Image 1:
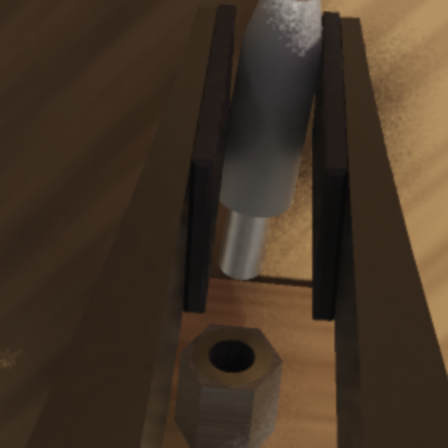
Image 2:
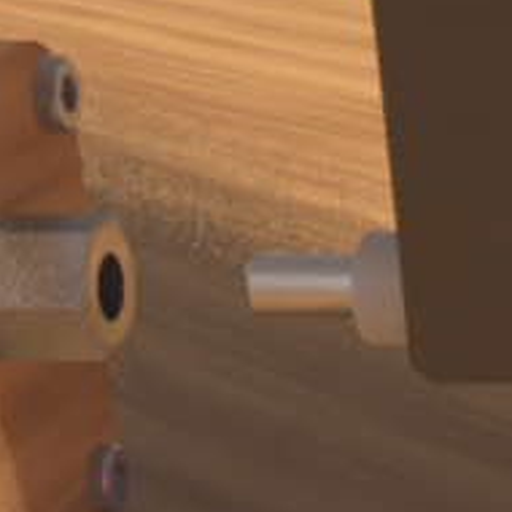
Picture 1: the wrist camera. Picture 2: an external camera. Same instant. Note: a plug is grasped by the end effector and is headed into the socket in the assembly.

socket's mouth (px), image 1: (231, 356)
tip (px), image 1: (239, 270)
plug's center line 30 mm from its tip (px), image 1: (281, 54)
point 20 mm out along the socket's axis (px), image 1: (246, 220)
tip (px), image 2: (252, 284)
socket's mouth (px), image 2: (110, 287)
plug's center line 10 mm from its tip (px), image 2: (361, 286)
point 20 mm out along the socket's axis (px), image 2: (330, 286)
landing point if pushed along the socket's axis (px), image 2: (111, 284)
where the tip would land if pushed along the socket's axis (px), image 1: (230, 357)

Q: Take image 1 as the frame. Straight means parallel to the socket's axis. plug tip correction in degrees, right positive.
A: 4

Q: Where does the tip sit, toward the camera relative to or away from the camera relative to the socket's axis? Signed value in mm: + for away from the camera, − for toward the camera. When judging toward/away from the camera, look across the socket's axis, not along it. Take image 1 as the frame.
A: -0.1
